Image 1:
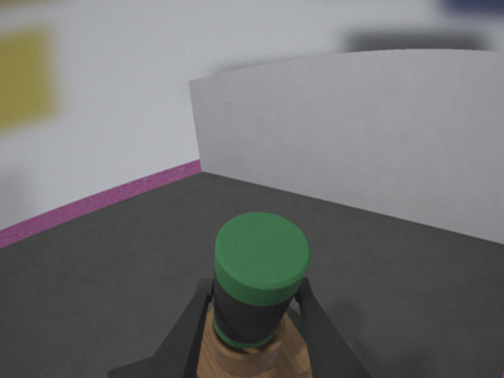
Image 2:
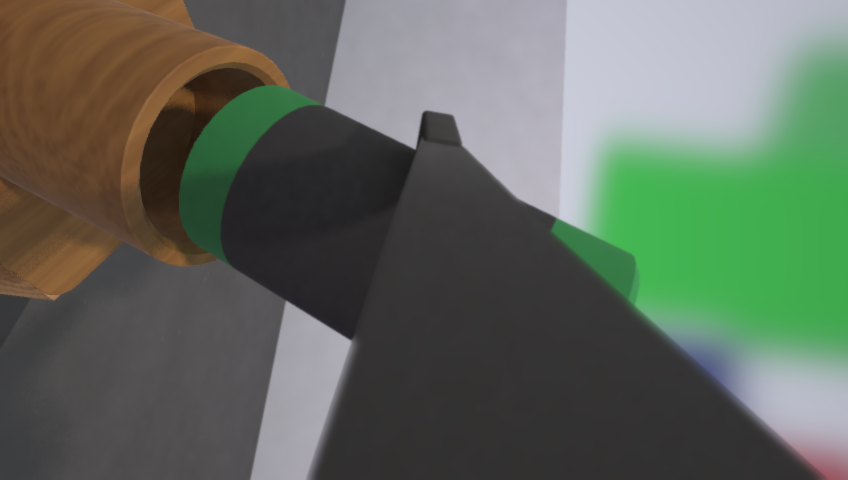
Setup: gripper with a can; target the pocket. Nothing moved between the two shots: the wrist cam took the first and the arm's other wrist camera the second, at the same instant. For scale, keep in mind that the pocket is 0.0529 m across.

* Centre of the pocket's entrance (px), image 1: (246, 323)
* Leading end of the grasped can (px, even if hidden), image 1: (245, 320)
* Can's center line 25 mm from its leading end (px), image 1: (248, 307)
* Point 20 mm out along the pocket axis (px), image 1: (247, 313)
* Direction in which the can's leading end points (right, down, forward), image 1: [-0.12, 0.76, 0.64]
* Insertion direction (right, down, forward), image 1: [-0.05, 0.78, 0.62]
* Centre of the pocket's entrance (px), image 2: (228, 164)
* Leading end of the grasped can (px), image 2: (250, 170)
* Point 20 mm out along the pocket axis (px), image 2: (285, 189)
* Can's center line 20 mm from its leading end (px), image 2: (307, 201)
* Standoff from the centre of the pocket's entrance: 8.2 mm
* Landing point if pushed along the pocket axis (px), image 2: (227, 160)
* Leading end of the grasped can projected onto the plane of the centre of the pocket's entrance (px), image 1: (244, 324)
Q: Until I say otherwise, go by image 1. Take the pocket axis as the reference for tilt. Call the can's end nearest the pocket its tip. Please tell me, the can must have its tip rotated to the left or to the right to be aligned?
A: To the right.
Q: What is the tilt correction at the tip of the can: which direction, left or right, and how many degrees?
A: Right, 4.2°
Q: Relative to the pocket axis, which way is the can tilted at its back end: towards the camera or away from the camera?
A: Towards
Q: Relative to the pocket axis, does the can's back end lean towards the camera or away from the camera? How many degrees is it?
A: 1.7° towards
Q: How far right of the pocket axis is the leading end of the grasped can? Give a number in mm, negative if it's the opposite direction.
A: -1.4
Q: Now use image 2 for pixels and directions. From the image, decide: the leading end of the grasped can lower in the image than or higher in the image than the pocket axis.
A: Higher
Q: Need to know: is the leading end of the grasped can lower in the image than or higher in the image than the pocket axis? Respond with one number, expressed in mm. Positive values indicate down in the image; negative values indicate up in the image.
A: -1.0
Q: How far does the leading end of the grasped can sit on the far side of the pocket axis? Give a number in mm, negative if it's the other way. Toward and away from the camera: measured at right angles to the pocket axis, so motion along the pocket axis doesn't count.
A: -1.3
